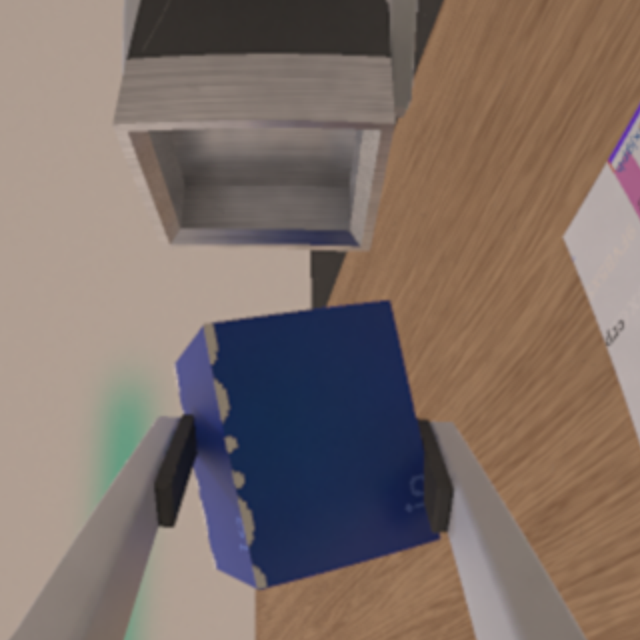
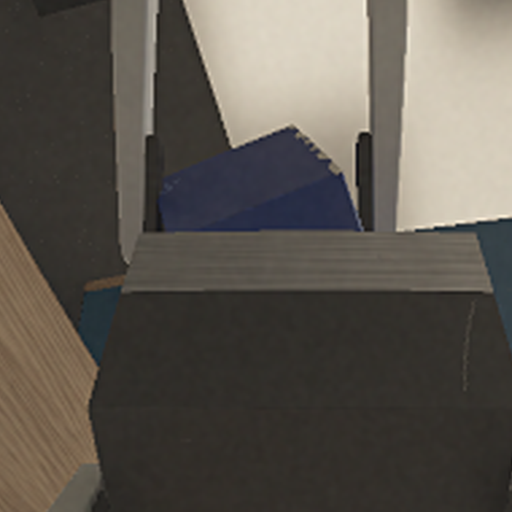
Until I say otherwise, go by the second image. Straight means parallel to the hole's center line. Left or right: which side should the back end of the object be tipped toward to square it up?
Right
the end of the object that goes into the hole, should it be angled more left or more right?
left
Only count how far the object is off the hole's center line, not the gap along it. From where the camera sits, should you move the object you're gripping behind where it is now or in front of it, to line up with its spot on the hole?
In front
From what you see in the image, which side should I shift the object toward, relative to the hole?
The right
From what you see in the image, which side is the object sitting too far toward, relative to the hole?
The left
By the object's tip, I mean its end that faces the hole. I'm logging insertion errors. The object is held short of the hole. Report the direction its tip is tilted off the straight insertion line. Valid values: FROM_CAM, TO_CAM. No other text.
TO_CAM
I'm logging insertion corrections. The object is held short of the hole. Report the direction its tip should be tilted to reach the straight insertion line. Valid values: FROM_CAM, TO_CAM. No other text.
FROM_CAM
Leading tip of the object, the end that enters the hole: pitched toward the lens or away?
Toward the lens
